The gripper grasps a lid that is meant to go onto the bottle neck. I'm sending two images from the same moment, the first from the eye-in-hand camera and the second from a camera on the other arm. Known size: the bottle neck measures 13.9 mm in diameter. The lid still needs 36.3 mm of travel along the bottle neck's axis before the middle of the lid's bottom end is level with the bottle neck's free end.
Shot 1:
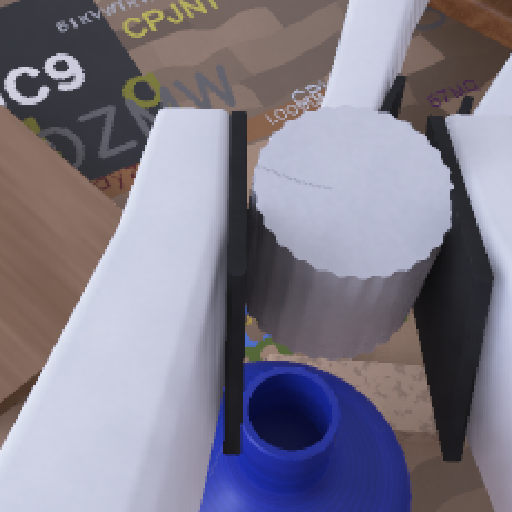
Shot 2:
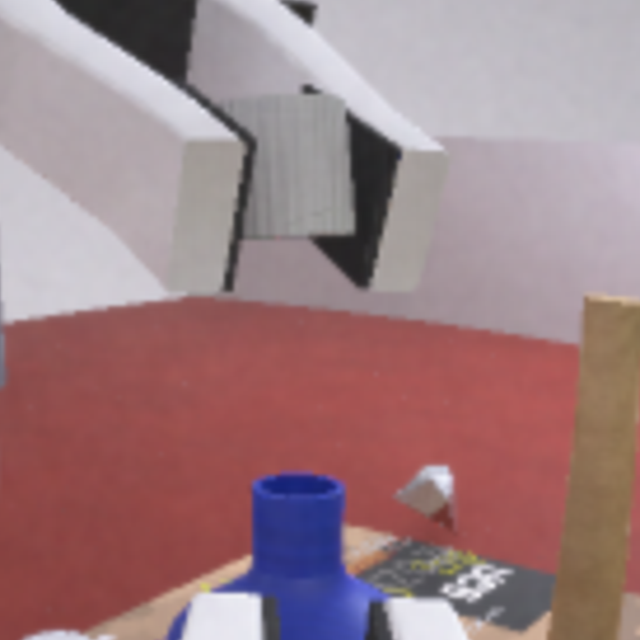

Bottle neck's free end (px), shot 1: (290, 411)
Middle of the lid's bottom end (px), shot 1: (325, 278)
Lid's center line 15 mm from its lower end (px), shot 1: (347, 209)
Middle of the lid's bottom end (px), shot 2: (287, 236)
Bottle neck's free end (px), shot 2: (298, 485)
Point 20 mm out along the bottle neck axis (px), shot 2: (298, 350)
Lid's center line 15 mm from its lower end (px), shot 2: (278, 132)
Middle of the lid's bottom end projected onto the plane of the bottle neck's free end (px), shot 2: (288, 483)
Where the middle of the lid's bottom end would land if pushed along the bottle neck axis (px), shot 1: (296, 420)
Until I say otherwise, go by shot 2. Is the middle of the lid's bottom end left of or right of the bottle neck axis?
Left
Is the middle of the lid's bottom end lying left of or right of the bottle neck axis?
Left
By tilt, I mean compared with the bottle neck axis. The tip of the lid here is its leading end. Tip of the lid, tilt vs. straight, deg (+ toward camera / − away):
4°
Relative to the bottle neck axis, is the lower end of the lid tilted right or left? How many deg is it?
Right, 4°
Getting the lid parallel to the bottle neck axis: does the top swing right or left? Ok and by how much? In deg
Right, 4°
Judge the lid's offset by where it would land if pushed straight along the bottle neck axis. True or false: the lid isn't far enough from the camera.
False
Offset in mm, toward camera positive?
-1 mm
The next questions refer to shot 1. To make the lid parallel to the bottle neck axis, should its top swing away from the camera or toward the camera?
Away
